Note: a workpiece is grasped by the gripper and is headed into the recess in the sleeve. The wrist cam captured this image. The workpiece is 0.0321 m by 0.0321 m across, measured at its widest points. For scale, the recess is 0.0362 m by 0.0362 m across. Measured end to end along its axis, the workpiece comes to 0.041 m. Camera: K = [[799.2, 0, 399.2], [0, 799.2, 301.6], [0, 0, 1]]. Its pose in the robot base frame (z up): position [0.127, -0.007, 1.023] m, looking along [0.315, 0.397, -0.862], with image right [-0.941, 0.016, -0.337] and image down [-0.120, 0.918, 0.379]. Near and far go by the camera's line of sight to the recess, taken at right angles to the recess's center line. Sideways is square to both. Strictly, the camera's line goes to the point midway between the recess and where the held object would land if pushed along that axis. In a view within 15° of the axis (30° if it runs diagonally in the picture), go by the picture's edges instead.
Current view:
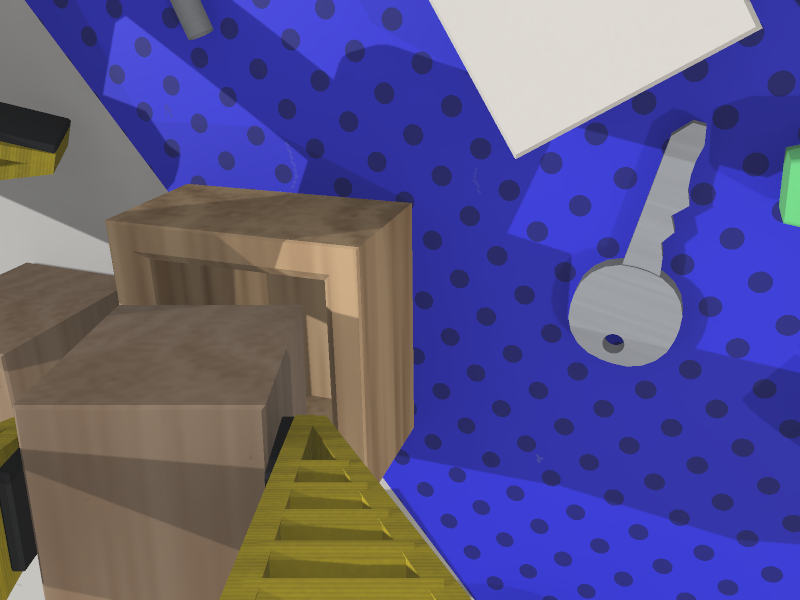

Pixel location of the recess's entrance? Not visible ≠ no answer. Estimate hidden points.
(237, 362)

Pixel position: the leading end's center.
(217, 387)

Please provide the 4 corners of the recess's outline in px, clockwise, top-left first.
(142, 262), (319, 284), (330, 461), (168, 428)

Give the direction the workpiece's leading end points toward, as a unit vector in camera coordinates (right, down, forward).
[0.00, -0.31, 0.95]

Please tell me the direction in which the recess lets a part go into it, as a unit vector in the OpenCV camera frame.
[0.34, -0.38, 0.86]

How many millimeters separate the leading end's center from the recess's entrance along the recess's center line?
6.8 mm

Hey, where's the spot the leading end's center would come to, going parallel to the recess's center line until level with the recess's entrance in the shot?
(236, 370)

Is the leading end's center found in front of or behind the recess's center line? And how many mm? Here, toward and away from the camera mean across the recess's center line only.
Behind, 1.4 mm

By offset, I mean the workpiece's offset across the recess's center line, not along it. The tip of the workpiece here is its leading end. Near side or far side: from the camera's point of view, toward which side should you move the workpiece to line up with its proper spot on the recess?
Near side

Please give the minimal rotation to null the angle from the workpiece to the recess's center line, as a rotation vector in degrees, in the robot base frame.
[-5, 20, 0]

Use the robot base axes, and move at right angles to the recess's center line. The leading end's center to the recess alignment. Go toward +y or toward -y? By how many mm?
-y, 1.8 mm

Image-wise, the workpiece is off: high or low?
Low

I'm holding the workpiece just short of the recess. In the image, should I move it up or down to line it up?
up

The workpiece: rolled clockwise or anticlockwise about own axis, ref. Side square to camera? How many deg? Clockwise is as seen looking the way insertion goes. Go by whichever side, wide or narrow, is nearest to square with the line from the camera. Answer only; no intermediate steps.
Anticlockwise, 29°

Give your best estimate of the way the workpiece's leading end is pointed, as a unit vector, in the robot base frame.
[0.34, 0.09, -0.94]

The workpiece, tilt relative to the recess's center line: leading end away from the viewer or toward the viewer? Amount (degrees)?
Away, 18°

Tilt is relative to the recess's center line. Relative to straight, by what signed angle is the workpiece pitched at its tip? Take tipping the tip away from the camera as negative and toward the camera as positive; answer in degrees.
-18°

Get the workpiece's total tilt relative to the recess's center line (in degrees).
20°
